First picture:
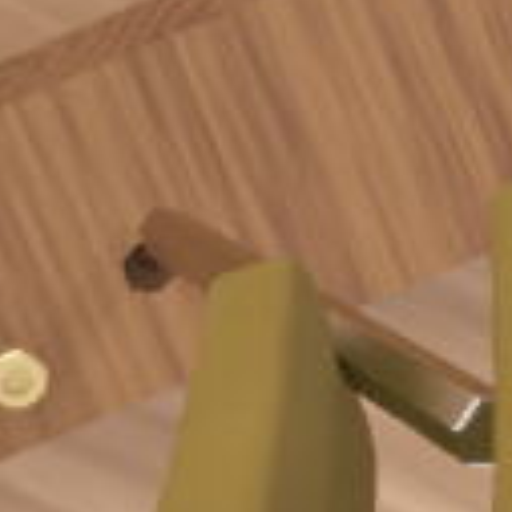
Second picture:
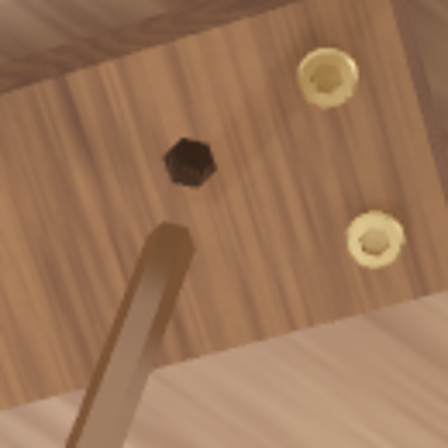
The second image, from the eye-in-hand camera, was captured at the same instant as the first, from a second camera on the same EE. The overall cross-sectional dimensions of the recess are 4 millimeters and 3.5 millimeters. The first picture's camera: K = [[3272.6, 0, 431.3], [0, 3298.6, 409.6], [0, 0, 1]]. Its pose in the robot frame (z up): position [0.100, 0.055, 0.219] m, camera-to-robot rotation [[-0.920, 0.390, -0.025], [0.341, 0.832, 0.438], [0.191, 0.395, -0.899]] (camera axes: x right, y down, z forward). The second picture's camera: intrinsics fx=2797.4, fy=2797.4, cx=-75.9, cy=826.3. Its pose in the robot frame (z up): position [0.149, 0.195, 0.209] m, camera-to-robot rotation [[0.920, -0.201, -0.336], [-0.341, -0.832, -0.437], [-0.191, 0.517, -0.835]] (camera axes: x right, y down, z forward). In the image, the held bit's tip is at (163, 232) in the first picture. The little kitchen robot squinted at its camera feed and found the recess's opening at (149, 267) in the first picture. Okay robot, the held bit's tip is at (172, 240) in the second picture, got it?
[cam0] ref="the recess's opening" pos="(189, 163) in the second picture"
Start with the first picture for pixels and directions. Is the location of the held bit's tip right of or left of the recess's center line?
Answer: right
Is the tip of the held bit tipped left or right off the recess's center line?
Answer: left
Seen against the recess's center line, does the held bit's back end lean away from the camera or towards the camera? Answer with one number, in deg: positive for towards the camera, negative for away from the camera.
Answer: +12
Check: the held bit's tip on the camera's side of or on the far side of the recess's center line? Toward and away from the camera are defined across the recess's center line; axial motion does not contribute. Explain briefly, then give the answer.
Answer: The first picture: tip at (163, 232), recess at (149, 267)
The second picture: tip at (172, 240), recess at (189, 163)
Let g be the gap along the axis, d the offset away from the first picture's camera, and s the offset to the right in the first picture
s ≈ 1.6 mm
In the first picture it looks -1.9 mm out along the axis: 0.37 g + 0.93 d - 0.01 s = -1.9
In the second picture it looks 5.5 mm out along the axis: 0.33 g - 0.81 d + 0.49 s = 5.5
Solving: g = 4.7 mm, d = -3.9 mm
Final answer: camera's side
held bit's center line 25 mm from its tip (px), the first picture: (242, 280)
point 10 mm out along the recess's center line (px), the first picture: (166, 322)
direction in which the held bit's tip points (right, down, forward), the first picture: [-0.27, -0.17, 0.95]
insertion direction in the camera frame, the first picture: [-0.19, -0.39, 0.90]
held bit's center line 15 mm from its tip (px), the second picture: (127, 359)
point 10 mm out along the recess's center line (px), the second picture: (173, 208)
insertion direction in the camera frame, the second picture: [0.19, -0.52, 0.83]
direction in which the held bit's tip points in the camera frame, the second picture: [0.27, -0.69, 0.67]
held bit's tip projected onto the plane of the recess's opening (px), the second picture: (179, 218)
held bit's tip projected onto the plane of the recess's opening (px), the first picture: (155, 208)
